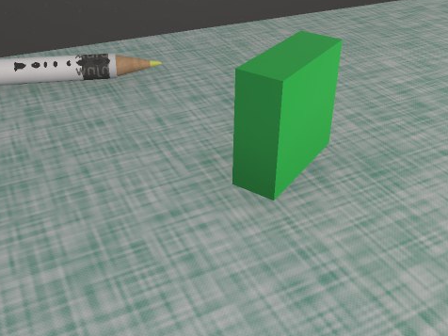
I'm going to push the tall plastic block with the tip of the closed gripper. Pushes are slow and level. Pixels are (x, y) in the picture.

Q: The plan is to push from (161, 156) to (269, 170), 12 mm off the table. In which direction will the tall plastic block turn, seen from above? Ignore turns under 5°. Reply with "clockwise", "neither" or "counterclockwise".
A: counterclockwise

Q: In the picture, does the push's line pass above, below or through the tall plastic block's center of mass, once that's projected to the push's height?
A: Below it
